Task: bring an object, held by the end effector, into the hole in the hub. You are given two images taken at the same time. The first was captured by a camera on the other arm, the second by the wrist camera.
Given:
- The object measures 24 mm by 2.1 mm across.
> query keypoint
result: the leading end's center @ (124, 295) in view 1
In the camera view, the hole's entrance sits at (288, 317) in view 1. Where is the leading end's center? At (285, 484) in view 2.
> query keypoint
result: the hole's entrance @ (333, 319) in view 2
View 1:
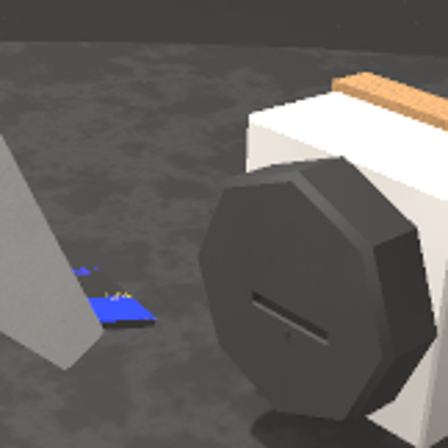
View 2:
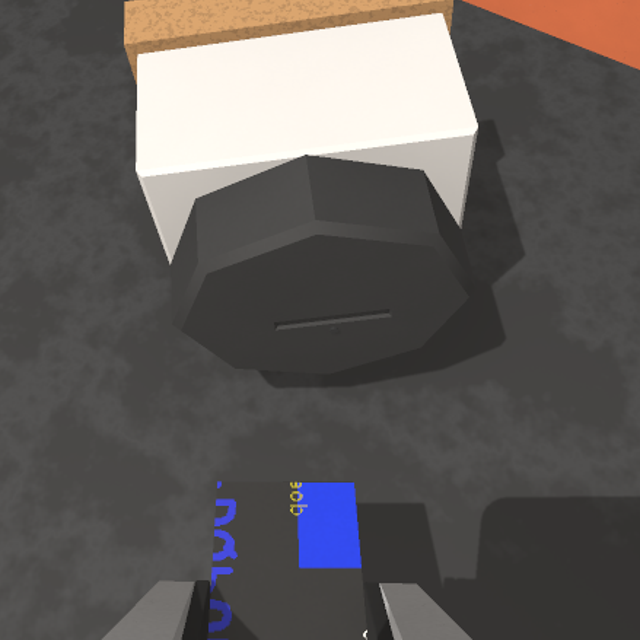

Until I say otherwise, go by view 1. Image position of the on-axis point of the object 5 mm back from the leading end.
(106, 296)
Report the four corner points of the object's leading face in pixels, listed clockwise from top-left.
(97, 266), (157, 318), (154, 327), (94, 275)
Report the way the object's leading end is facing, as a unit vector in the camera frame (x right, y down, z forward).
[0.72, -0.07, 0.69]
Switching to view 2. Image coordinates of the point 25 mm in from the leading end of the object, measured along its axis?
(287, 630)
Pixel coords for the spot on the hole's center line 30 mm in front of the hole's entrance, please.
(353, 456)
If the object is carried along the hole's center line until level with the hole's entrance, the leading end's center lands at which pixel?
(267, 296)
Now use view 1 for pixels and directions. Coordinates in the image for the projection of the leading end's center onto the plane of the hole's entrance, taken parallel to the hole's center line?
(252, 246)
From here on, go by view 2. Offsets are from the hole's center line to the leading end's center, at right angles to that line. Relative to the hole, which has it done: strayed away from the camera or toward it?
toward
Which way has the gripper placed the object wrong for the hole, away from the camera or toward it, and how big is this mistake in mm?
Toward the camera, 13 mm.
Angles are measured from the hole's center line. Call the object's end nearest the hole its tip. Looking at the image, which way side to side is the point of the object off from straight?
Right
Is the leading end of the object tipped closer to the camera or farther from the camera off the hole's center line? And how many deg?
farther, 16°
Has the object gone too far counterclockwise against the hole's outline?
No
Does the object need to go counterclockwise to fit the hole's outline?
Yes
